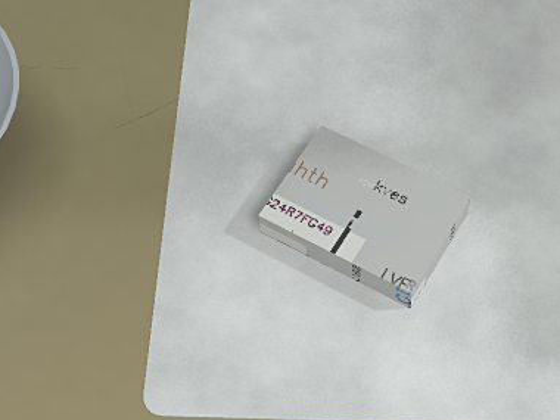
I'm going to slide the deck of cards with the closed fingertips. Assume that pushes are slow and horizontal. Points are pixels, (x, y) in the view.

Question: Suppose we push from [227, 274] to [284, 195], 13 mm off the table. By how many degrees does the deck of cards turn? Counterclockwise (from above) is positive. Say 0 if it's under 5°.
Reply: -29

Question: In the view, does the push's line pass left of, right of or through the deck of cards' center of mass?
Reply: Left of it

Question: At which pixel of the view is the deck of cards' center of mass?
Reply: [364, 214]

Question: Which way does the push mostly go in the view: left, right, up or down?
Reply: up
